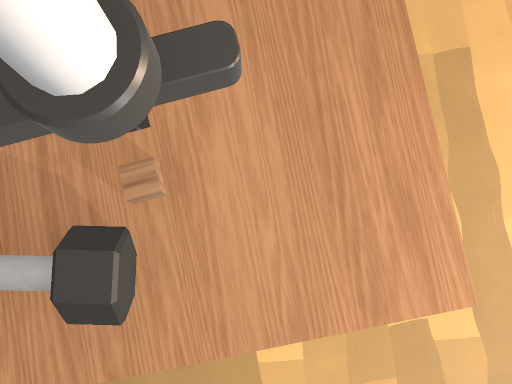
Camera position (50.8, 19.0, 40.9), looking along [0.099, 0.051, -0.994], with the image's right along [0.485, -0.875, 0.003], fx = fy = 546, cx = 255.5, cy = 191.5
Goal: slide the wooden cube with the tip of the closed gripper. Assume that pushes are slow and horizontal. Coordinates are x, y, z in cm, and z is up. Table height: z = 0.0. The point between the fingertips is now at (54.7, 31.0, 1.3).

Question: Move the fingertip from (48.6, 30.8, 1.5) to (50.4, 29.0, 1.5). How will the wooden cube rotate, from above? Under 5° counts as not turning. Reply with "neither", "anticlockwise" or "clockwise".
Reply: anticlockwise
